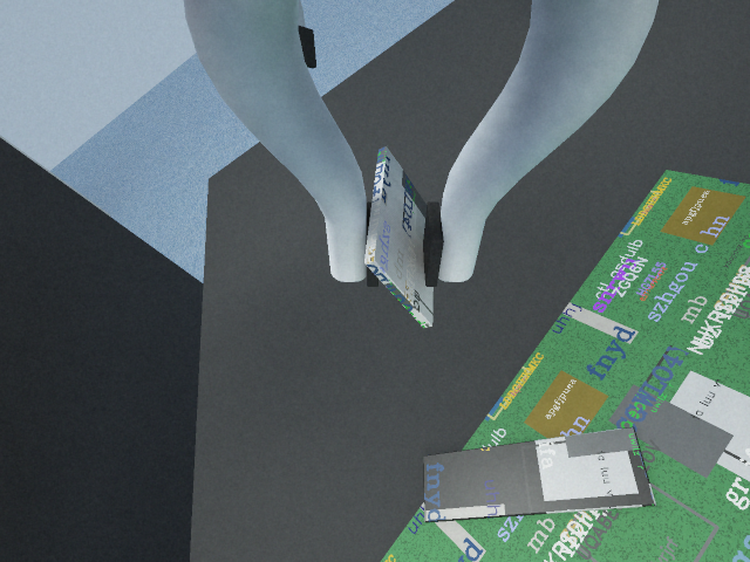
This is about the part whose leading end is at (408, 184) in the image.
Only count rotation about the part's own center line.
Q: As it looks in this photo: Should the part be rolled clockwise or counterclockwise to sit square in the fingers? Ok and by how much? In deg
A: 31 deg clockwise
